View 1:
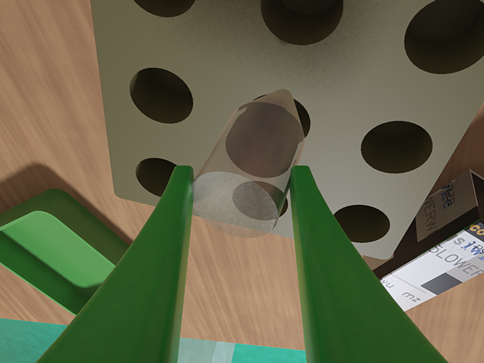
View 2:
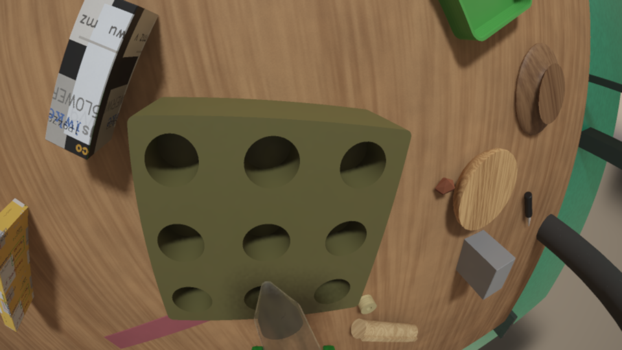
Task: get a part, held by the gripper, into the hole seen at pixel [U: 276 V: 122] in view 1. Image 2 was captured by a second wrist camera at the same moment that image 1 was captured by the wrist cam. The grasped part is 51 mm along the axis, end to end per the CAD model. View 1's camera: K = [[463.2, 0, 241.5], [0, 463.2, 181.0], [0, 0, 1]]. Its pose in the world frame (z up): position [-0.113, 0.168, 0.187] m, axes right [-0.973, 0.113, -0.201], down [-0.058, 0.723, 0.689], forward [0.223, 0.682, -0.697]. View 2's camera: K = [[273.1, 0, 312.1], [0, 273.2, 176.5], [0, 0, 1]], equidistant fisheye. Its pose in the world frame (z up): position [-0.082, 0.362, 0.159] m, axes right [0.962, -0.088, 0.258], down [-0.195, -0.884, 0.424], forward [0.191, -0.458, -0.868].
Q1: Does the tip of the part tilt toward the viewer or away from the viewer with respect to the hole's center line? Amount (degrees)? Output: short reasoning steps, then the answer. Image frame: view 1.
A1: Tip at [283, 96]
50 mm back along its center line: [234, 204]
If it were straight, that would be at [256, 208]
The difference has a component of 2.2 px away from the viewer
At about 2.63 px/mm, that's 2.2 / 2.63 = 0.8 mm
Its back end leans asin(0.8 / 50) = 1° that way, so its tip points toward the viewer
Final answer: Toward, 1 deg
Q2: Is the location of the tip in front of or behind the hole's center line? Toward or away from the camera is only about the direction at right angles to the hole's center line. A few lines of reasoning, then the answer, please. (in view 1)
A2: View 1: tip at [283, 96], hole at [276, 122]
View 2: tip at [266, 284], hole at [266, 243]
Let g be the gap along the axis, d the offset away from view 1's camera, and s the offset to the right in view 1
s ≈ 0.2 mm
In view 1 it looks -8.6 mm out along the axis: 0.61 g + 0.79 d = -8.6
In view 2 it looks 21.8 mm out along the axis: 0.64 g - 0.75 d - 0.17 s = 21.8
Solving: g = 11.2 mm, d = -19.5 mm
Final answer: In front
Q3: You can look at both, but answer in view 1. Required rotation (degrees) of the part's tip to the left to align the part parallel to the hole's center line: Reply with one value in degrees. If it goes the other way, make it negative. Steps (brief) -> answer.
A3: Tip at [283, 96]
50 mm back along its center line: [234, 204]
If it were straight, that would be at [256, 208]
The difference has a component of 22.6 px to the left
At about 3.97 px/mm, that's 22.6 / 3.97 = 5.7 mm
Its back end leans asin(5.7 / 50) = 7° that way, so its tip points to the right
Final answer: 7
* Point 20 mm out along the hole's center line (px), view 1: [268, 157]
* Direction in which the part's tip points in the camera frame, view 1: [0.31, -0.67, 0.68]
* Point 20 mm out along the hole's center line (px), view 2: [272, 270]
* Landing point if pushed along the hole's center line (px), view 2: [264, 270]
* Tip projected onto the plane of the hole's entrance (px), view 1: [288, 78]
